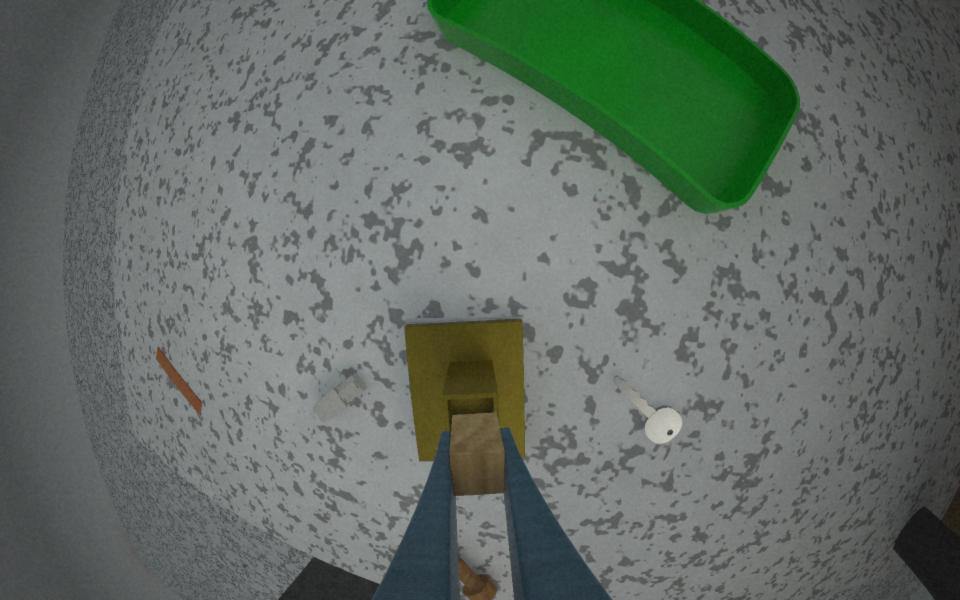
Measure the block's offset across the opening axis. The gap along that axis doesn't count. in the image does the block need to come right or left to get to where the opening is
left
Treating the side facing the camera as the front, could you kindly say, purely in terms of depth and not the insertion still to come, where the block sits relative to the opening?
In front of it
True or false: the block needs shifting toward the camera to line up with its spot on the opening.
False
